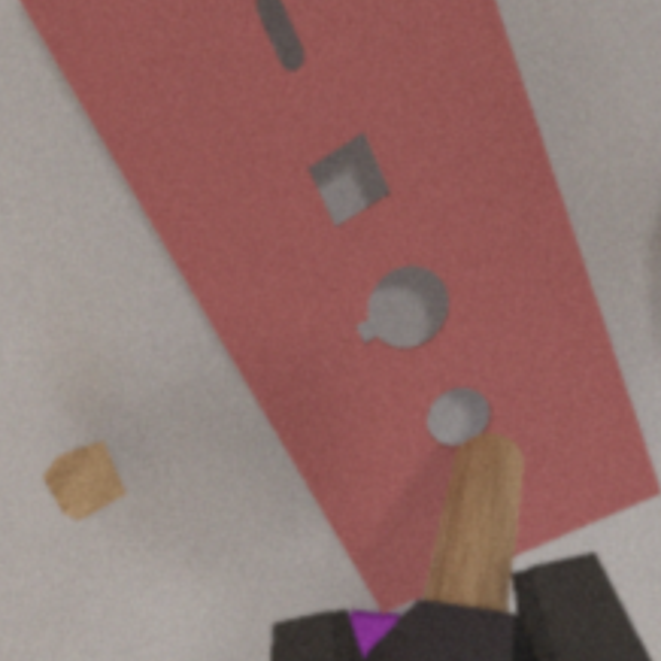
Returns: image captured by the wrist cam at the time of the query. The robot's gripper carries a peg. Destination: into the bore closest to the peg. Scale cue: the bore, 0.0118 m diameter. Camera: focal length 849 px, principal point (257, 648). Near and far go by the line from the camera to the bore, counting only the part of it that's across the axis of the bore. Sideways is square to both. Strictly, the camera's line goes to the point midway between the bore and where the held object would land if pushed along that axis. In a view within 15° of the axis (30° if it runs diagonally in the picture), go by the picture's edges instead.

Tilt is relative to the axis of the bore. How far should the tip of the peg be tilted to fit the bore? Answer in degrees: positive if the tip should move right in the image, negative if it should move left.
-13.5°

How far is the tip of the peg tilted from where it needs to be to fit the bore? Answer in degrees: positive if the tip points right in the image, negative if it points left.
+13.5°

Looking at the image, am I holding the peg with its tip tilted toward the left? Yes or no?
No

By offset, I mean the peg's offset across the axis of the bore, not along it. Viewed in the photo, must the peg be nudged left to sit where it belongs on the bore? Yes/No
Yes

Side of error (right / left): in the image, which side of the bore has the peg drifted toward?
Right

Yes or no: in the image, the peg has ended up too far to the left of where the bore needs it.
No
